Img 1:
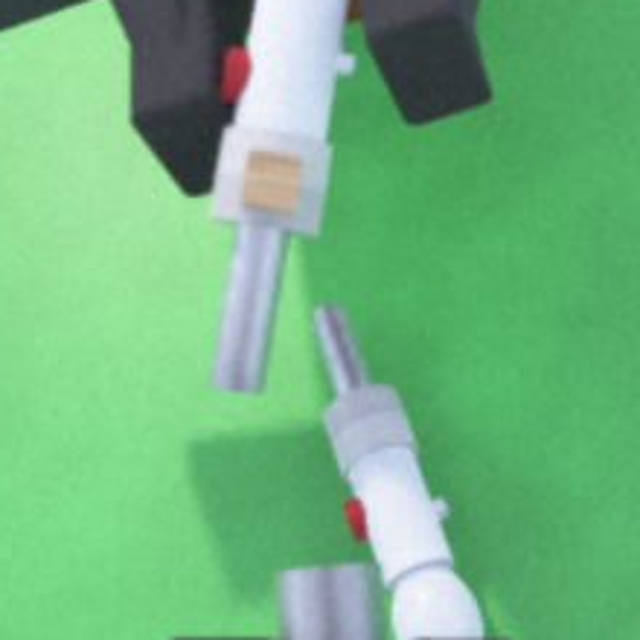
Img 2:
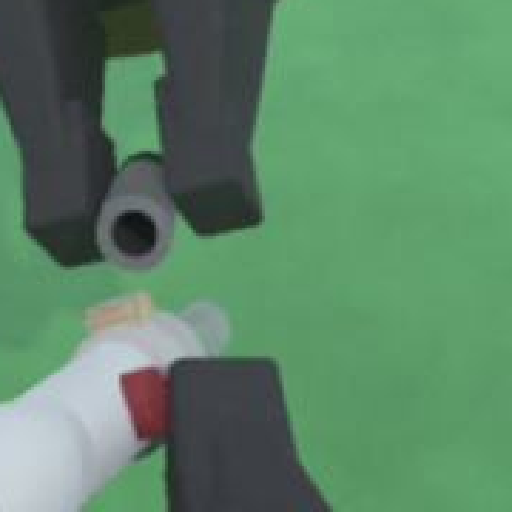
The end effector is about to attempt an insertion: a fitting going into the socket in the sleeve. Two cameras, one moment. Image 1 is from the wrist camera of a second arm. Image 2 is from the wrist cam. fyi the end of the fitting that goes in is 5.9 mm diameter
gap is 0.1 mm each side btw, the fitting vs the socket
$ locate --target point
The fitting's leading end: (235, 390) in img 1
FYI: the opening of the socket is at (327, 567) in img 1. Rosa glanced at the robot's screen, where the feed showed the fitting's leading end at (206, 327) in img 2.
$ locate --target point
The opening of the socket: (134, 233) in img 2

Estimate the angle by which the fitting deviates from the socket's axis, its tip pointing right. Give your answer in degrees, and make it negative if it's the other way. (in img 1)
-13.5
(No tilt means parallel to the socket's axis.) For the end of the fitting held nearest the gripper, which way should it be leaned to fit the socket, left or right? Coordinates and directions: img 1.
left
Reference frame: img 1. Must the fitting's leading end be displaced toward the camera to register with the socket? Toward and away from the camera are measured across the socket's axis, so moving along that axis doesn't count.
yes
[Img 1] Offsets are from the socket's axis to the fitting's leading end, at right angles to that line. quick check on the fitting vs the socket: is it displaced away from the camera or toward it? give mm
away from the camera, 7.6 mm
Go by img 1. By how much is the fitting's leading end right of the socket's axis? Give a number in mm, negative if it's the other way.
-7.7
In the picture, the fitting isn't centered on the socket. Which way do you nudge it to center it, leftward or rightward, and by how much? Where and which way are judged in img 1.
Rightward, 7.7 mm
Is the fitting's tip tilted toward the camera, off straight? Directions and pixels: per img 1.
No.
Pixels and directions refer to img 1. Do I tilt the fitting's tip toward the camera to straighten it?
Yes.
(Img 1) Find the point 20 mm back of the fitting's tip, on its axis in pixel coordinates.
(269, 195)
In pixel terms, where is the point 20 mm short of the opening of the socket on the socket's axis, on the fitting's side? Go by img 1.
(310, 347)
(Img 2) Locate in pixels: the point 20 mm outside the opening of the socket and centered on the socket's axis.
(119, 290)
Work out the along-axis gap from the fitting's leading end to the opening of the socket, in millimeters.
17.7
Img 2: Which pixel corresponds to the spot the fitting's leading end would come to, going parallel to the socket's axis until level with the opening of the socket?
(210, 273)
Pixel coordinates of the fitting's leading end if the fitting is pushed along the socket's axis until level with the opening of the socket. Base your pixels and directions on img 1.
(245, 577)
